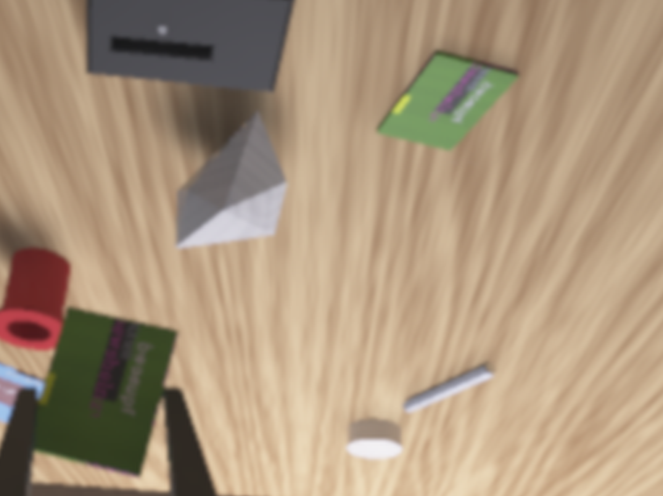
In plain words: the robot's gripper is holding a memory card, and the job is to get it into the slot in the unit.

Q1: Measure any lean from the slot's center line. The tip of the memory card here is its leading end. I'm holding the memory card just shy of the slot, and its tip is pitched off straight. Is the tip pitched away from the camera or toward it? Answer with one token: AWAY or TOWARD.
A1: TOWARD
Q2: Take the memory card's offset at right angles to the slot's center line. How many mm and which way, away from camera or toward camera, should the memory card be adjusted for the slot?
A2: 13 mm toward the camera.
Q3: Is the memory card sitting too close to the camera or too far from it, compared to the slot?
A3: Too far
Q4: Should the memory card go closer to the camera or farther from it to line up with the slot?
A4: Closer
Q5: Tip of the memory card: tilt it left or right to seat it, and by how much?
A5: Left by 6.7°
